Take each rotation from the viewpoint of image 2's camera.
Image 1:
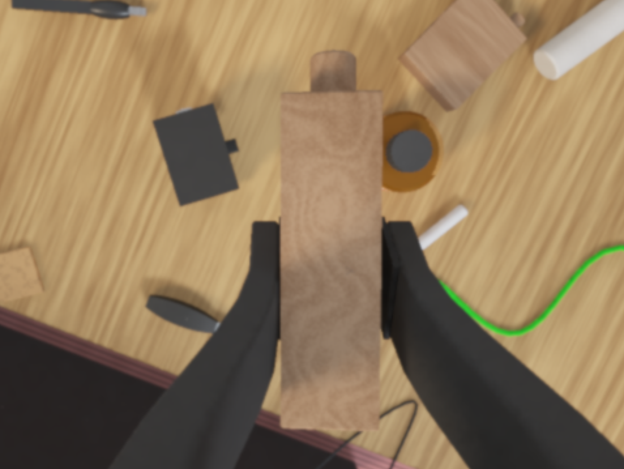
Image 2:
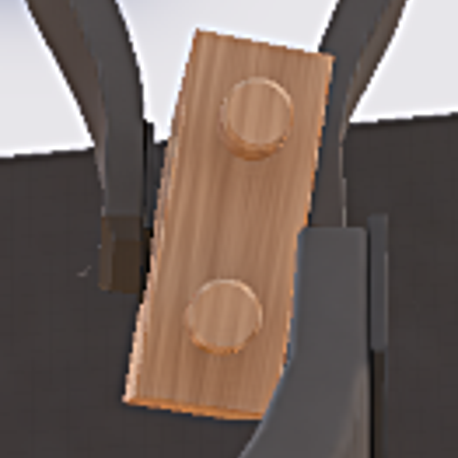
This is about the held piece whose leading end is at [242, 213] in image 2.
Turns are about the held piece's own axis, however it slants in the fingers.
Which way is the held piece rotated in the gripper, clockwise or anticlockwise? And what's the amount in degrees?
7° clockwise
